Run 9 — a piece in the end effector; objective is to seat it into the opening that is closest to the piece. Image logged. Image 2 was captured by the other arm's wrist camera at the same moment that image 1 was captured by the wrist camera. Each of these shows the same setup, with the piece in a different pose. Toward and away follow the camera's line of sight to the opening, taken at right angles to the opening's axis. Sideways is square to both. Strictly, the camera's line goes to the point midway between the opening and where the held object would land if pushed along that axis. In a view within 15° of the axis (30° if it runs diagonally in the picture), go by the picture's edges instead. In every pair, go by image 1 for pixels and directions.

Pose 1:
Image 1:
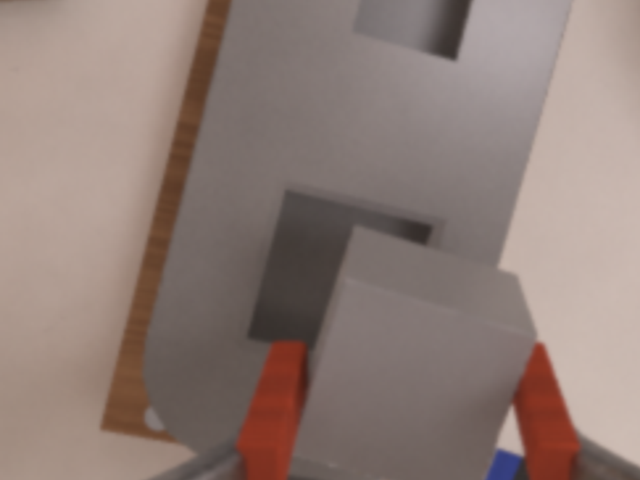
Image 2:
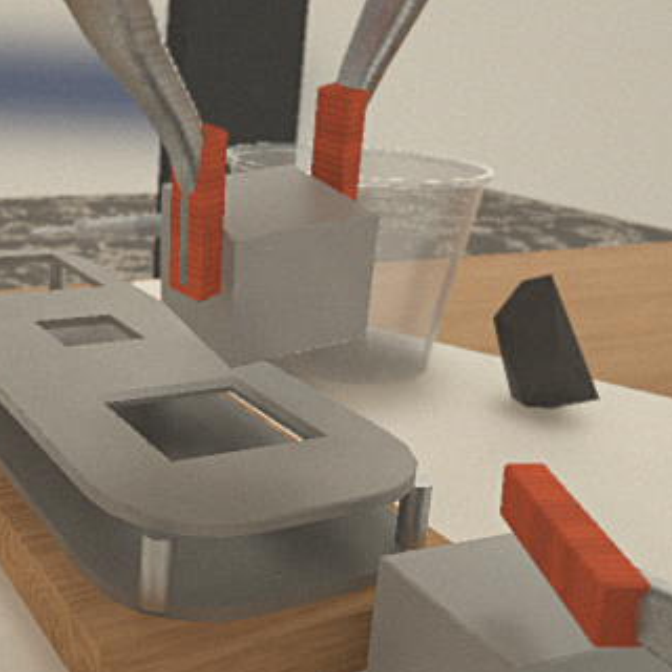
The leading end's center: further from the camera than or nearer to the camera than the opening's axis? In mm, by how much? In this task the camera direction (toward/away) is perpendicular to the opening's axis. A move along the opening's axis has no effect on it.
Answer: further, 6.6 mm
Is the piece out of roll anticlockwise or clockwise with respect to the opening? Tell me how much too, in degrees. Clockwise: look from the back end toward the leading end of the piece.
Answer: clockwise, 2°
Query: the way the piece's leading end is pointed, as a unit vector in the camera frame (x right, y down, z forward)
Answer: [0.00, -0.23, 0.97]

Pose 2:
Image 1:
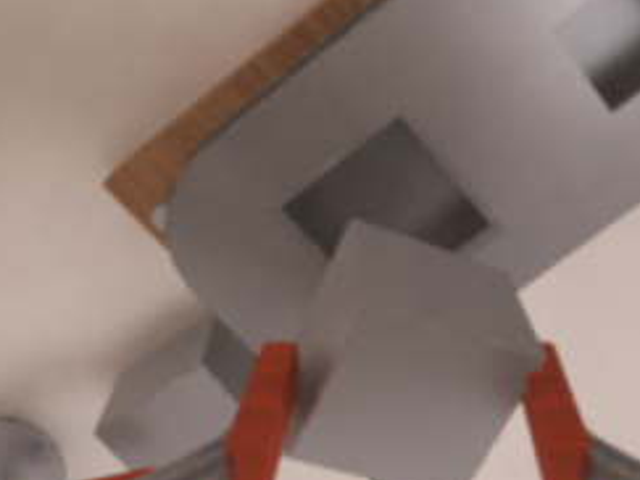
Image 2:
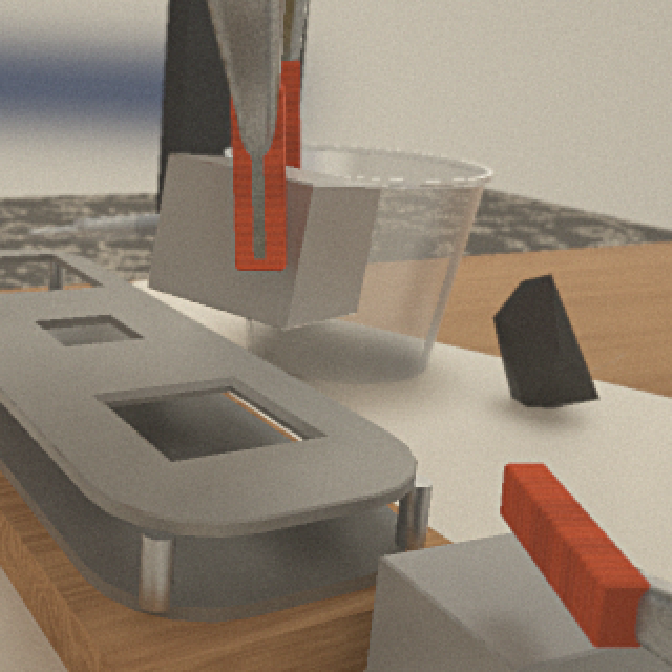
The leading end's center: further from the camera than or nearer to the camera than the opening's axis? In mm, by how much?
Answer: further, 7.1 mm
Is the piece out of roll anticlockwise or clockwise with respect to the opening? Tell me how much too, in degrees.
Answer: anticlockwise, 27°
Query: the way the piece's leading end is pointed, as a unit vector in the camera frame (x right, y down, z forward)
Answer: [-0.14, -0.40, 0.90]
